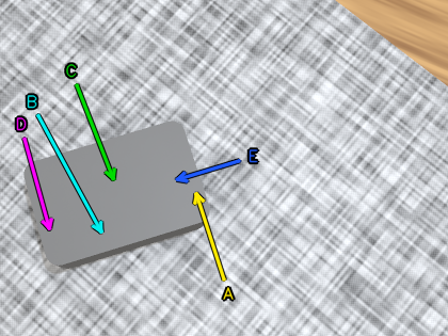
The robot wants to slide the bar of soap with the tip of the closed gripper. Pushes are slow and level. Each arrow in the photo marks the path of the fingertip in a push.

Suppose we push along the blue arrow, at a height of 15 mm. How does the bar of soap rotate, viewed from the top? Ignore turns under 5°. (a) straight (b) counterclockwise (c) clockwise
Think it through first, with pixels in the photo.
The push goes from (239, 160) to (177, 179).
In the photo, it goes mostly left.
The center of mass is at (118, 196).
The push's line passes through the center of mass.
Pushing left, through the center of mass, slides it with almost no turn.
Answer: a
